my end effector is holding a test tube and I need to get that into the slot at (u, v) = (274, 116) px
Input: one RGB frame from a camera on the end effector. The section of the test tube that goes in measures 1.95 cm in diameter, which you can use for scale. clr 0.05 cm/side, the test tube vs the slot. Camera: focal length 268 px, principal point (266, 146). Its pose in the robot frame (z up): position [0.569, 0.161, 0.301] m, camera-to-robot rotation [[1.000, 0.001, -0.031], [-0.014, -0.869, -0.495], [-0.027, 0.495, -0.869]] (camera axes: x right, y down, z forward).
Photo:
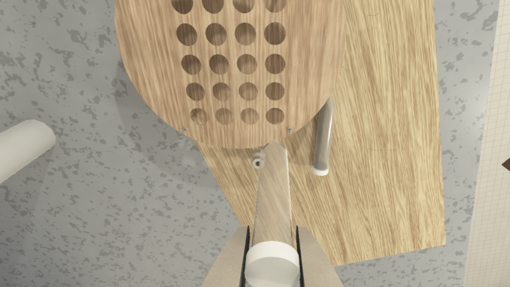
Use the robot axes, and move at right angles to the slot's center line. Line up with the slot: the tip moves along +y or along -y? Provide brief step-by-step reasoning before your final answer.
Move right ≈ 0.7 mm, along [1.00, 0.00, 0.00]
Move to the far side ≈ 15.6 mm, along [0.00, -1.00, 0.00]
y: 0.7 × 0.0 + 15.6 × -1.0 = -15.6 mm
=> -y
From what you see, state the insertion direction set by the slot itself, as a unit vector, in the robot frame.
[0.00, 0.00, -1.00]
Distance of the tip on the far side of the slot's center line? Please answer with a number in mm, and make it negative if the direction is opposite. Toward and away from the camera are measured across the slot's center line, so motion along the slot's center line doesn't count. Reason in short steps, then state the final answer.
Tip at (274, 142), slot at (274, 116)
Gap along the axis ≈ 86.3 mm
Pushed straight in, it lands at (274, 103)
Its miss has a component of 13.6 px to the near side
Scale that way ≈ 0.87 px/mm
Offset = 13.6 / 0.87 = 15.6 mm
=> -15.6
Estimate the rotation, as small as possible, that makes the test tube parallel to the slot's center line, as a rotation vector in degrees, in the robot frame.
[-1, 0, 0]
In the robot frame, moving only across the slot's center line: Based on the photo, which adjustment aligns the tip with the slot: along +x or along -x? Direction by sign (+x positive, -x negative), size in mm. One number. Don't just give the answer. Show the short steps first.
Move right ≈ 0.7 mm, along [1.00, 0.00, 0.00]
Move to the far side ≈ 15.6 mm, along [0.00, -1.00, 0.00]
x: 0.7 × 1.0 + 15.6 × 0.0 = 0.7 mm
=> 0.7
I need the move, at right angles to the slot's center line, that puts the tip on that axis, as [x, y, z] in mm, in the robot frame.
[0.7, -15.6, 0.0]
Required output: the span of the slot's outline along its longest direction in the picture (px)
19
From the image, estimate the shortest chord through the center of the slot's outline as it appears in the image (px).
17
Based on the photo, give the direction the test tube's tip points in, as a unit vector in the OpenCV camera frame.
[0.03, -0.50, 0.86]
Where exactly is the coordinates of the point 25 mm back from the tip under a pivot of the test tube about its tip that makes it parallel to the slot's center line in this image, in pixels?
(273, 159)
